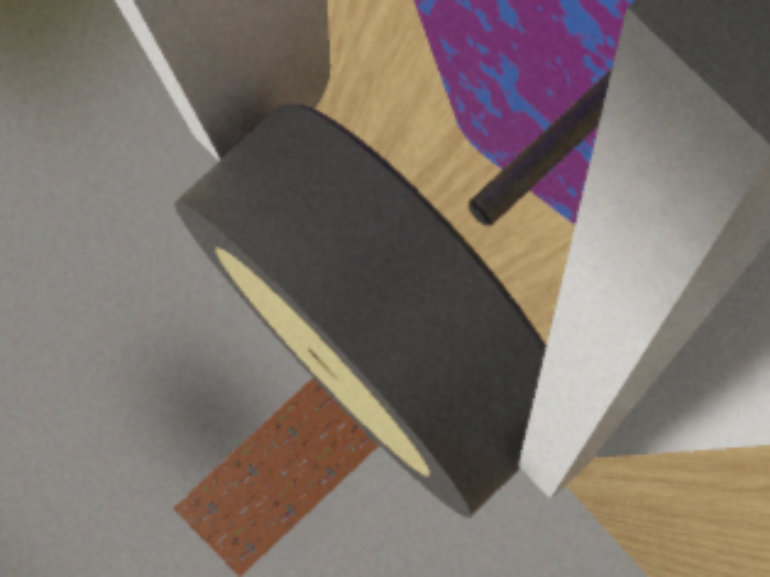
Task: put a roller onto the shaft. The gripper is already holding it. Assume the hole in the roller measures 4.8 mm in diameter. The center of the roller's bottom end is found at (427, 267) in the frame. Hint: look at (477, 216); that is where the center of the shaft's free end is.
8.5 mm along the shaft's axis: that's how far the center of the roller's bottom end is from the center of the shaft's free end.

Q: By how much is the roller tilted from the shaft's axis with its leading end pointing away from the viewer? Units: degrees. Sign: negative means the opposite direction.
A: -1
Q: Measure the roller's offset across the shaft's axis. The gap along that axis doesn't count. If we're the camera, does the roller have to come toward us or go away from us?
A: away from us
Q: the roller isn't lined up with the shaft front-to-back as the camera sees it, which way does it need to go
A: back, away from the camera
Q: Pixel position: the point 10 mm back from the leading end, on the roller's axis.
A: (357, 332)
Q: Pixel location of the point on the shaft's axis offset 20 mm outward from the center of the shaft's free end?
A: (342, 342)
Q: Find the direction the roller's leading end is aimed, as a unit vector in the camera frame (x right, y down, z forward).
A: [0.72, -0.69, 0.07]
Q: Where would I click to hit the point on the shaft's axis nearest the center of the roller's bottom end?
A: (420, 269)
